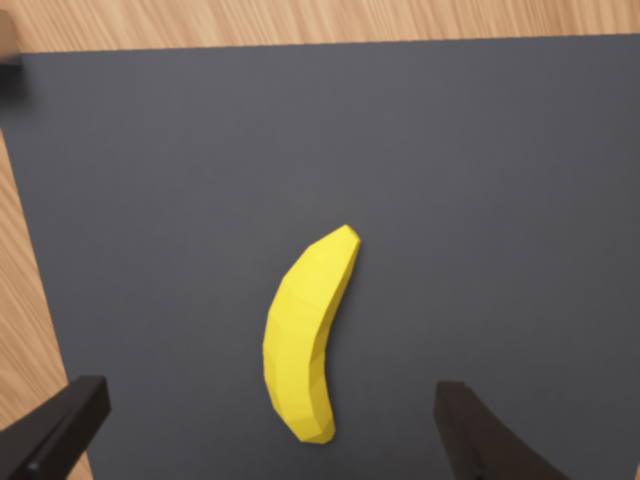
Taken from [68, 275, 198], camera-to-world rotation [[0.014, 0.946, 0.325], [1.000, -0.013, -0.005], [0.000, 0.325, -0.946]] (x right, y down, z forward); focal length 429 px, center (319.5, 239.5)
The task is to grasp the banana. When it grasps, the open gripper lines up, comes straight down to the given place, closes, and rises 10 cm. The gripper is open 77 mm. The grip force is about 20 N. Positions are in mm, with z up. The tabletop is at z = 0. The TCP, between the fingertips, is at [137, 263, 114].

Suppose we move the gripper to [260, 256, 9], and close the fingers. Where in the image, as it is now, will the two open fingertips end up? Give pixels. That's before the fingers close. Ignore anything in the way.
[221, 452] and [358, 454]

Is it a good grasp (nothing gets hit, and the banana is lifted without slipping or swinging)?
No.
